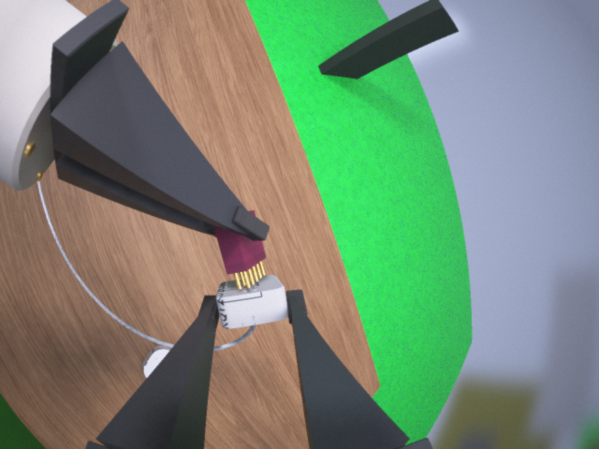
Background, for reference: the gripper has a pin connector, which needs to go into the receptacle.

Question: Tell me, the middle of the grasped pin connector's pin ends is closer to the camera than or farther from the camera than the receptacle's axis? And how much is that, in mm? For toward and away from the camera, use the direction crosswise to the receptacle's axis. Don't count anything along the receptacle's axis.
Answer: Hard to tell from this view: probably between 6 mm closer and 4 mm farther. I'd look again from closer, or from another side.
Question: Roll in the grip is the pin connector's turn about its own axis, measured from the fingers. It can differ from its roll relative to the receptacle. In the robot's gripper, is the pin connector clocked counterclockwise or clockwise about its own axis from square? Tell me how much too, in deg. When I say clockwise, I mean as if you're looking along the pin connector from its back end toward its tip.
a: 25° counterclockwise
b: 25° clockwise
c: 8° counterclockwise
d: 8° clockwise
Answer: a
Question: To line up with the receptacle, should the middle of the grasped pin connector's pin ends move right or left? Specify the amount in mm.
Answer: Left, 2 mm
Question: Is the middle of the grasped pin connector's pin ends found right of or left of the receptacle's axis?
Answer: Right
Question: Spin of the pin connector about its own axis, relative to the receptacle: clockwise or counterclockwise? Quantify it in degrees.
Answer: Clockwise, 28°
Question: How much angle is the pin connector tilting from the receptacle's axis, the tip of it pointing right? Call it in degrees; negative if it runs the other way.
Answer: 7
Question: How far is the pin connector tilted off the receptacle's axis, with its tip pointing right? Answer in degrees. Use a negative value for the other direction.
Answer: 7
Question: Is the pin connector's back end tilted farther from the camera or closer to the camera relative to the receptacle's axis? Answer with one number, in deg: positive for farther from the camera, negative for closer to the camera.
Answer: -1
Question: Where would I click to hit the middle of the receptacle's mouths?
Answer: x=250, y=285
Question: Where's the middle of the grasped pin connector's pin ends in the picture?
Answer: x=252, y=281
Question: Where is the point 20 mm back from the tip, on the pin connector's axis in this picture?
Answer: x=242, y=244
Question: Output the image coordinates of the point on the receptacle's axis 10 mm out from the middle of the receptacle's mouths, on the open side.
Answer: x=247, y=267
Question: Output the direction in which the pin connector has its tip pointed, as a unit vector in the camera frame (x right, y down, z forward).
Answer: [0.24, 0.97, 0.06]
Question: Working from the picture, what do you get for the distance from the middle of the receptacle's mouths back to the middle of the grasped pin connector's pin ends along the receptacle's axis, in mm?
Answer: 2 mm
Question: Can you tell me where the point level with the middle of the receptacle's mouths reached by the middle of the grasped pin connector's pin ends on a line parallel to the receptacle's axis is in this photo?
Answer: x=253, y=285
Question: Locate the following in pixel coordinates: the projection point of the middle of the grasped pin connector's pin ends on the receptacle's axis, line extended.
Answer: x=249, y=281
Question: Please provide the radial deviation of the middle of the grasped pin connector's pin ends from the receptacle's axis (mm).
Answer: 2 mm
